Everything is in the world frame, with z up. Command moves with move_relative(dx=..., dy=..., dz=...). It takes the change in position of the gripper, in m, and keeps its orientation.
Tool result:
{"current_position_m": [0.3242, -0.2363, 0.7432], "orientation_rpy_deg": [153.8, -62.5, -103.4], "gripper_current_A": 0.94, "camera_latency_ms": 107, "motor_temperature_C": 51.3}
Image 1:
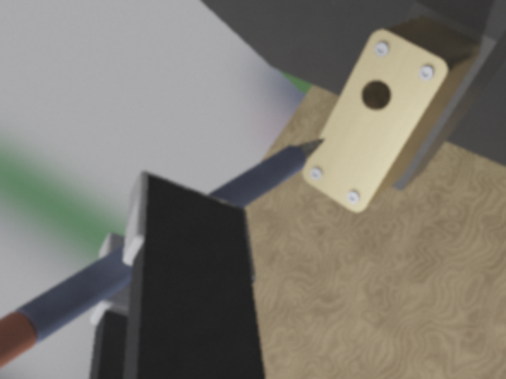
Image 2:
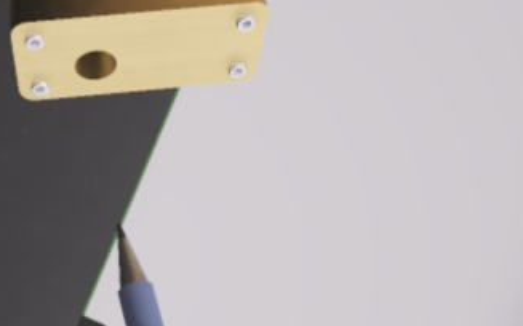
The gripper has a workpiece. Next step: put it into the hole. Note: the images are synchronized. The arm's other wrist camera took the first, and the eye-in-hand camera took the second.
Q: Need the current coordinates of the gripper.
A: [0.3242, -0.2363, 0.7432]
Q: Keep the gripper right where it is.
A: move_relative(dx=0.0000, dy=0.0000, dz=0.0000)
